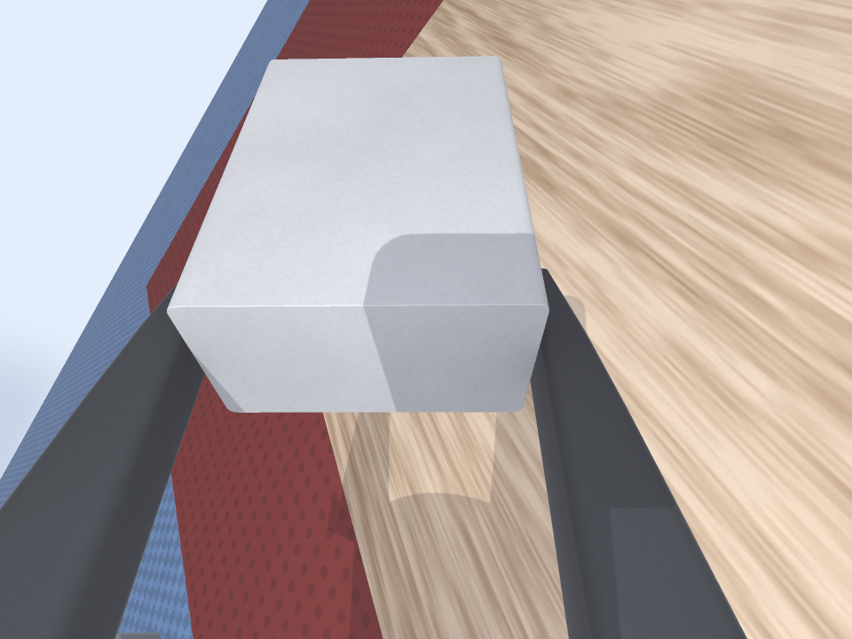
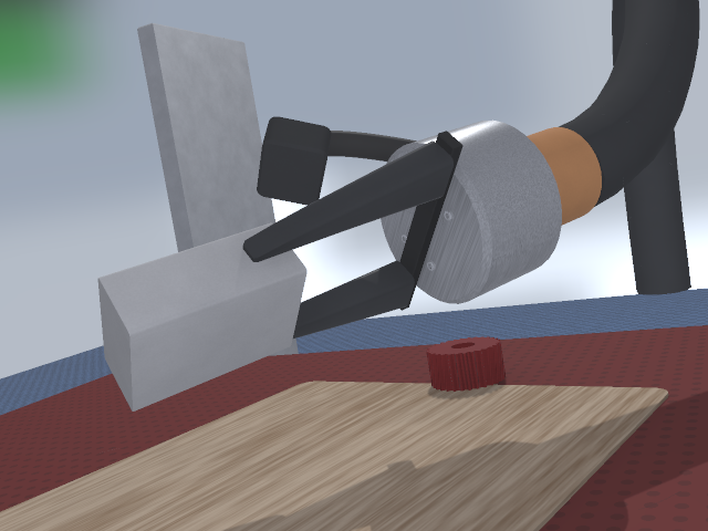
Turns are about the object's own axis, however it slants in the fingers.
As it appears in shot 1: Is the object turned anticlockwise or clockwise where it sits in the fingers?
anticlockwise
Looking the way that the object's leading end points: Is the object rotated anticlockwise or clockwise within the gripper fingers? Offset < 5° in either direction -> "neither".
neither
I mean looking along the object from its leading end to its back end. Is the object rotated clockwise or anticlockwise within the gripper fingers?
clockwise
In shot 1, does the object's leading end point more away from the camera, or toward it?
away
